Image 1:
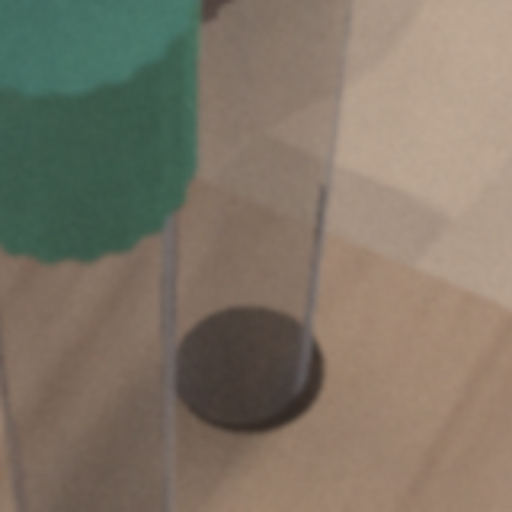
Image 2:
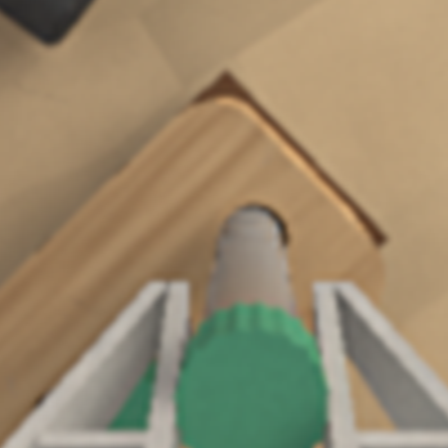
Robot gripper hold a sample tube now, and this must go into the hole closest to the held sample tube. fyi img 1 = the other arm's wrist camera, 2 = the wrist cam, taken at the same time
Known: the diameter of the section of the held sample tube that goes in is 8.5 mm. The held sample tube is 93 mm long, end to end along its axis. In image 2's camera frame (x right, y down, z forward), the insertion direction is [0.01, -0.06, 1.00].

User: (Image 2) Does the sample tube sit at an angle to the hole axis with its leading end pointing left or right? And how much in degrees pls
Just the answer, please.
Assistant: Left, 1 degree

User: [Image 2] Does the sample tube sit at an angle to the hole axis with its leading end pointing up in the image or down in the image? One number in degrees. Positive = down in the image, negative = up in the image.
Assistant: -1

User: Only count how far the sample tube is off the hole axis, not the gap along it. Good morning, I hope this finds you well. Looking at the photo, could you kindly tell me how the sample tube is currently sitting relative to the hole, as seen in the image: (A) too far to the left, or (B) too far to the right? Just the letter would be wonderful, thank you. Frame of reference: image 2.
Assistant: A

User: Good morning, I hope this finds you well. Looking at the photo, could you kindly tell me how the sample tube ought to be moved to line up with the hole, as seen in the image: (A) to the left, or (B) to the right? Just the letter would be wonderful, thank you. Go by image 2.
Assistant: B
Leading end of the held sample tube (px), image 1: [237, 369]
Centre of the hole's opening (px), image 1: [248, 368]
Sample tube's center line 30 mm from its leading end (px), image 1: [260, 38]
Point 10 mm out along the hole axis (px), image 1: [253, 273]
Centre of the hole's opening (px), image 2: [254, 237]
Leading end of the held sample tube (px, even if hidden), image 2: [249, 237]
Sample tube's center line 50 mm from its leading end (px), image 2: [250, 298]
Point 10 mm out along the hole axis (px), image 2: [254, 246]
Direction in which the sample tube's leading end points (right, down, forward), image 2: [0.00, -0.07, 1.00]
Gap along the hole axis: 0 mm
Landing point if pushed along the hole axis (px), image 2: [249, 237]
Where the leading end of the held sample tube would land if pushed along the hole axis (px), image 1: [237, 371]
